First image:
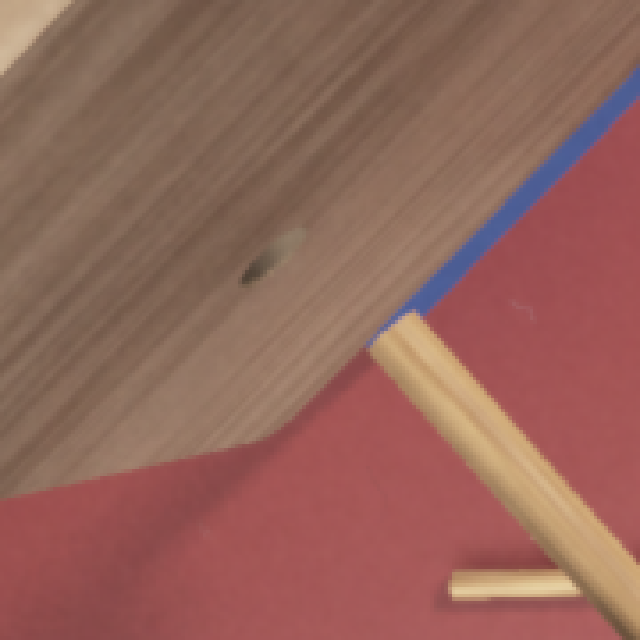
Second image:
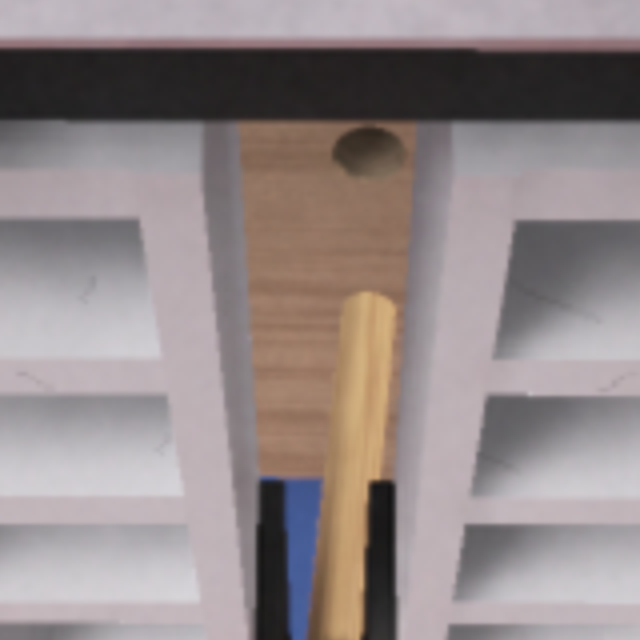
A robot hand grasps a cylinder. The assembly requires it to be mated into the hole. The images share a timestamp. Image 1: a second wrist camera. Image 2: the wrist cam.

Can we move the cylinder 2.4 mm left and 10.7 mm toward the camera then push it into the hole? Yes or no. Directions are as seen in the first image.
No. Tilt the cylinder's rear end 3° right, pivoting on its leading end. Then make that move, and slide it straight in.
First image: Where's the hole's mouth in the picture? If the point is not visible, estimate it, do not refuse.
[273, 257]
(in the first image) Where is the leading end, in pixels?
[392, 332]
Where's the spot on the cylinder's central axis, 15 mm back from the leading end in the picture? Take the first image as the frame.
[513, 469]
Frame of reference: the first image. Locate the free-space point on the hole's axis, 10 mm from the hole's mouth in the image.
[368, 353]
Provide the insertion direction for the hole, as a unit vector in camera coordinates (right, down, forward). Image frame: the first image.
[-0.71, -0.71, 0.02]
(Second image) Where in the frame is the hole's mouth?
[369, 154]
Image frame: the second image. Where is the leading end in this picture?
[368, 310]
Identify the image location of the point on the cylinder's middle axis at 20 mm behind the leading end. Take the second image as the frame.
[350, 492]
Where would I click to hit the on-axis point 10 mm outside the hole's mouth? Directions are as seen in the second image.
[366, 243]
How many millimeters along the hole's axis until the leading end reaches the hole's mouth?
8.2 mm
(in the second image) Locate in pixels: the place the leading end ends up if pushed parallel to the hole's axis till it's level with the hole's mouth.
[370, 241]
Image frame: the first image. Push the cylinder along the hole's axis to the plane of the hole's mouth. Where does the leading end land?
[321, 261]
